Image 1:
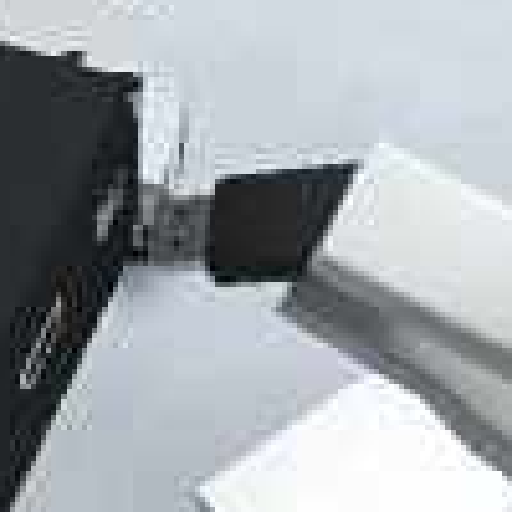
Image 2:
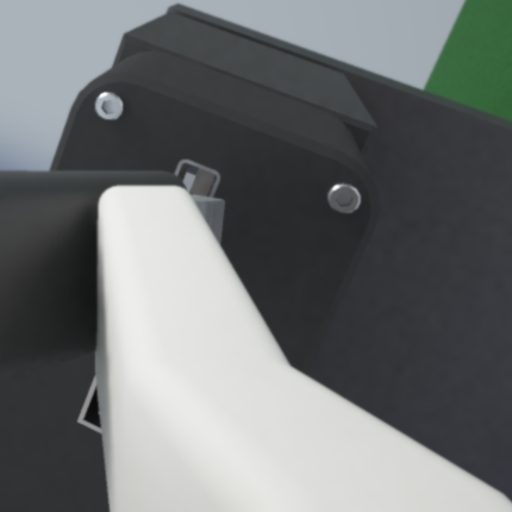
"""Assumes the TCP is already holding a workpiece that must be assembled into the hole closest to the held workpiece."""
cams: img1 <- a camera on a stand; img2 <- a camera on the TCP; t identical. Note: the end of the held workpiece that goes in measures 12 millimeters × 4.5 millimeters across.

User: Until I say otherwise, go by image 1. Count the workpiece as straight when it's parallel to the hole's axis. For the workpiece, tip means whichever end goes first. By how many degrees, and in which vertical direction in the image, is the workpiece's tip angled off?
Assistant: 19° down
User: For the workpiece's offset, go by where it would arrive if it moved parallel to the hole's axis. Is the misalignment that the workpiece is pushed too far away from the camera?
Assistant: Yes
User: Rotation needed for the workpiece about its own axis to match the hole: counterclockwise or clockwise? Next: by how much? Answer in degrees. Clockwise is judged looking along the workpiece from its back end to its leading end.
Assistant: clockwise, 18°
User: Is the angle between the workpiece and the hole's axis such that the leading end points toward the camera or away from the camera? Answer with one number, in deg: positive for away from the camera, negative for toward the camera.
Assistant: +19
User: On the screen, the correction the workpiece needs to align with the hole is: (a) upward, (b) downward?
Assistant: (a) upward
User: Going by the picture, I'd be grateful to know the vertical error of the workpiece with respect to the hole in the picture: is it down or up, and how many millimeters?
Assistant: Down, 3 mm
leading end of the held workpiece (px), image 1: (156, 237)
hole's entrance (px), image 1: (110, 205)
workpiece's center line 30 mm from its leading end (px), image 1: (315, 221)
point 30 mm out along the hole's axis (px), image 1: (280, 255)
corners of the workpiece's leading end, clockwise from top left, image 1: (155, 198), (167, 210), (158, 275), (145, 264)
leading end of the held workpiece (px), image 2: (205, 243)
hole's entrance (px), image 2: (184, 208)
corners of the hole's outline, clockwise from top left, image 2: (183, 161), (218, 175), (186, 254), (152, 240)
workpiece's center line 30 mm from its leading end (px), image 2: (66, 263)
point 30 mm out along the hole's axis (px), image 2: (154, 292)
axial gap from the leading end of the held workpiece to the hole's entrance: 8 mm
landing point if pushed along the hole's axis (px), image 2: (210, 222)
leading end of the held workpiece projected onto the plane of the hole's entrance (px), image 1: (110, 223)
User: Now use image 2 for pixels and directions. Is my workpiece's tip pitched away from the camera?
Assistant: Yes.
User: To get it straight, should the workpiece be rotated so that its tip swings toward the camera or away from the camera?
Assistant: Toward the camera
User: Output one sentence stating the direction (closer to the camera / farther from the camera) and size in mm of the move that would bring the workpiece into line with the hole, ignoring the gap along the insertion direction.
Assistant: Move it 1 mm closer to the camera.
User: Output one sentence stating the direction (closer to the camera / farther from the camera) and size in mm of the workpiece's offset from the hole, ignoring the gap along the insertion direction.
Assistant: The workpiece is 1 mm farther from the camera.
